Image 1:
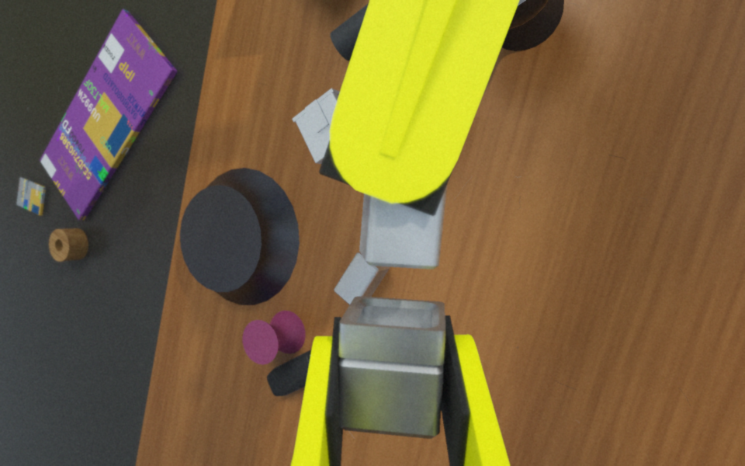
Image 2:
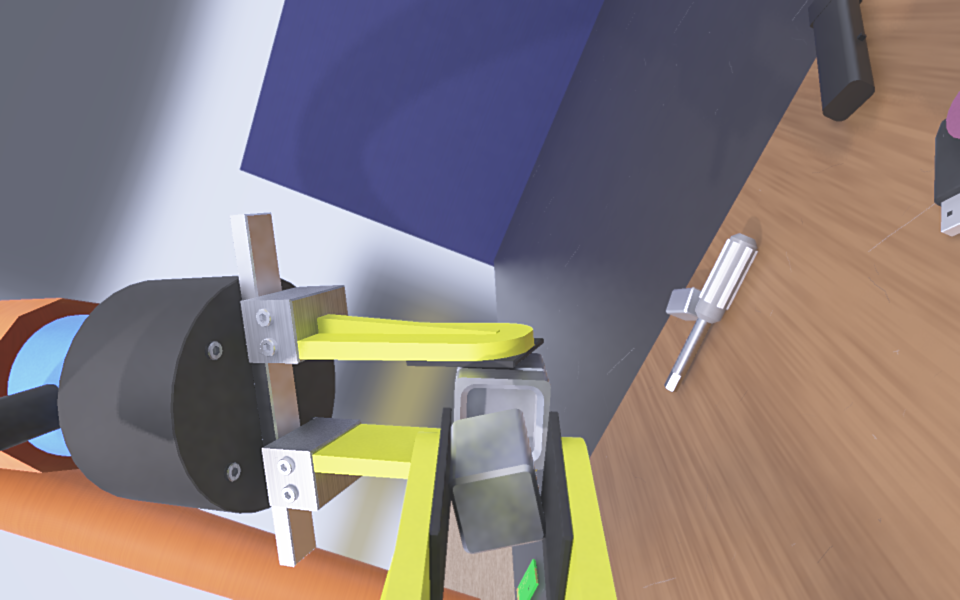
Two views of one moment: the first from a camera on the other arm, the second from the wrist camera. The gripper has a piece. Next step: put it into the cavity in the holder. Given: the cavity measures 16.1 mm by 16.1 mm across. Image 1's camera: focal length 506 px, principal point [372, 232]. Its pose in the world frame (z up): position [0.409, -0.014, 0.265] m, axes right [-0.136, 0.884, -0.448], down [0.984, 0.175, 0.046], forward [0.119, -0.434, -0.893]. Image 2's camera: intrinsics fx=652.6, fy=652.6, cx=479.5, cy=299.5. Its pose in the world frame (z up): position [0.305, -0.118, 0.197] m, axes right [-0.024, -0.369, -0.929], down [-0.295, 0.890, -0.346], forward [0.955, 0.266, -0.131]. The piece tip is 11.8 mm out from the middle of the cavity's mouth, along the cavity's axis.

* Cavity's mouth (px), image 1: [395, 311]
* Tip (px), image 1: [397, 261]
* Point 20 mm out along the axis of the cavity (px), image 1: [399, 222]
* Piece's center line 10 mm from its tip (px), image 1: [401, 214]
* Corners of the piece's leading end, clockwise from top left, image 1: [362, 253], [421, 257], [435, 269], [369, 265]
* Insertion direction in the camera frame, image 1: [-0.03, 0.99, 0.15]
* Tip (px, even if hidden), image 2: [493, 445]
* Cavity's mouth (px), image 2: [501, 424]
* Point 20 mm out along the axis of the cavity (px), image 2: [503, 463]
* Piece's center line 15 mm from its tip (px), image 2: [496, 482]
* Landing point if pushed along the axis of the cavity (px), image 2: [492, 423]
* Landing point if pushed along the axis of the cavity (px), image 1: [394, 314]
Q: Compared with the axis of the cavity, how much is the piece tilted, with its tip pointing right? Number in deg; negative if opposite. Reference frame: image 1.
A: -3
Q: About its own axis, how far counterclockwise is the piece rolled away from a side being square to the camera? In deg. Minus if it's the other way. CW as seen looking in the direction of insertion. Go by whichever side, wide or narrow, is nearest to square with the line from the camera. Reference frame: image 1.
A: 10
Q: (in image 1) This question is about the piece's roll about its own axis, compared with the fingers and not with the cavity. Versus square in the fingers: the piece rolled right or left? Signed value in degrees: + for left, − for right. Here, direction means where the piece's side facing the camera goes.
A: -14
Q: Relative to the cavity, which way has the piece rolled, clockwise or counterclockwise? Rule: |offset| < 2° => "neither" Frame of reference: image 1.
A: Counterclockwise
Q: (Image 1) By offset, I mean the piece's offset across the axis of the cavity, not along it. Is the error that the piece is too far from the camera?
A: No
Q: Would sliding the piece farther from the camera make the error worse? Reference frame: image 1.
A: No
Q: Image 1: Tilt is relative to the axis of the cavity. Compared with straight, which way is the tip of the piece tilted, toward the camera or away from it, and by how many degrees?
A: Toward the camera, 2°
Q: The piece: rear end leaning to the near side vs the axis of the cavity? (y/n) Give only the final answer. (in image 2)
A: No
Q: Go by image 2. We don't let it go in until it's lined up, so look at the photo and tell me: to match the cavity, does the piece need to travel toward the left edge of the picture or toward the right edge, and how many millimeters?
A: Toward the right edge, 1.9 mm
